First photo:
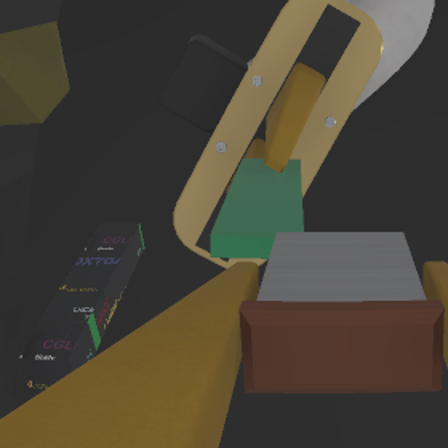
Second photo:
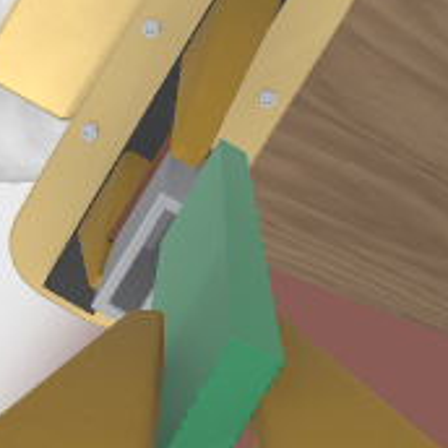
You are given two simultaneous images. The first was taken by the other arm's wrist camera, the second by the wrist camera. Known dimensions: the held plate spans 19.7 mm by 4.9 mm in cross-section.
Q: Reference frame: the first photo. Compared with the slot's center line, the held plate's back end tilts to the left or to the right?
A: Left
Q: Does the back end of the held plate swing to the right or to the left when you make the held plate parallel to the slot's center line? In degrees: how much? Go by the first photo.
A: 3° right
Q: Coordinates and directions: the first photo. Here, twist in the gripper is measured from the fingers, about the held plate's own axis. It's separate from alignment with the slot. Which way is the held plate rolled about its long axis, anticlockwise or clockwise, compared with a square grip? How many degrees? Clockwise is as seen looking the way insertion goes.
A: 28° clockwise
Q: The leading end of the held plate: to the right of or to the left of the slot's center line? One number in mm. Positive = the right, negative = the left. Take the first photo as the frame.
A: -16.9
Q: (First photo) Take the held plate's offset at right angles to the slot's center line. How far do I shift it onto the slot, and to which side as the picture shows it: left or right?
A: 16.9 mm to the right
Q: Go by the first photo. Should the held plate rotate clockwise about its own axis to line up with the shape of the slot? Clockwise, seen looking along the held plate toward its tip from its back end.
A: Yes
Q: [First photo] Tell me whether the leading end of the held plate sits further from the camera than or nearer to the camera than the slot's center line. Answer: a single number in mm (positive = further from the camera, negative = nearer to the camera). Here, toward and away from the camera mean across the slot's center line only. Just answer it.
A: +4.1
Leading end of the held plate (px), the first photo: (256, 247)
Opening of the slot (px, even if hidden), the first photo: (340, 256)
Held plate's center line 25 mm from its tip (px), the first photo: (262, 217)
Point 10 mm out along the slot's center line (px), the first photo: (339, 241)
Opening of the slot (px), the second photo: (149, 264)
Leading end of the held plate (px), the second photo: (203, 197)
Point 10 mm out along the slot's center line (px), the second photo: (145, 284)
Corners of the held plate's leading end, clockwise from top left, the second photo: (220, 137), (246, 152), (187, 255), (161, 241)
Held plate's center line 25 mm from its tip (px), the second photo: (202, 236)
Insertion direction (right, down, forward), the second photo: [-0.06, -0.17, 0.98]
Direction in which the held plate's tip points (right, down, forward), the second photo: [-0.09, -0.12, 0.99]
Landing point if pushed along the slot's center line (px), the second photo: (205, 184)
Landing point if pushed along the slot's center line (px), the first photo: (252, 259)
